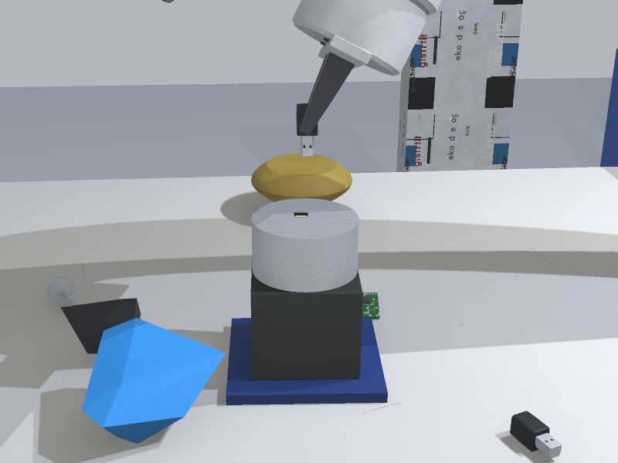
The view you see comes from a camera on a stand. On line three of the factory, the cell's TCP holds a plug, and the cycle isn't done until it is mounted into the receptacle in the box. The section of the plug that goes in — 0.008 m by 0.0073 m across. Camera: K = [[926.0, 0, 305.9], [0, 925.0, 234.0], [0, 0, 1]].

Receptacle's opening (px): (301, 214)
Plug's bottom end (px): (307, 156)
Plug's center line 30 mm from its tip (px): (306, 104)
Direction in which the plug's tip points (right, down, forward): [0.01, 0.99, 0.14]
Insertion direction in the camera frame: [-0.01, 0.92, 0.39]
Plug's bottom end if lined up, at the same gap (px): (301, 157)
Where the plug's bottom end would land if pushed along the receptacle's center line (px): (306, 213)
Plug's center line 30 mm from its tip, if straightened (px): (307, 106)
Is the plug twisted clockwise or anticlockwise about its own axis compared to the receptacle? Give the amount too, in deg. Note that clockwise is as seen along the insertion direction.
Can't tell exactly from this view: probably between 17° clockwise and 18° anticlockwise. A closer look or another angle would help.
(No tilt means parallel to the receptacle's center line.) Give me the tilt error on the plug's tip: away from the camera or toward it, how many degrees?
Toward the camera, 15°
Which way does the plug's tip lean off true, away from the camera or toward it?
Toward
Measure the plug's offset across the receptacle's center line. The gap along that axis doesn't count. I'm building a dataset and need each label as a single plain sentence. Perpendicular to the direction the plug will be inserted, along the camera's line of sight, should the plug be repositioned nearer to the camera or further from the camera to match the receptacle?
It should be repositioned nearer to the camera.
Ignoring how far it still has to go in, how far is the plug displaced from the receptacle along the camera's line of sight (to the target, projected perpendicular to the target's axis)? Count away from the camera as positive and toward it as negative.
+2.5 mm
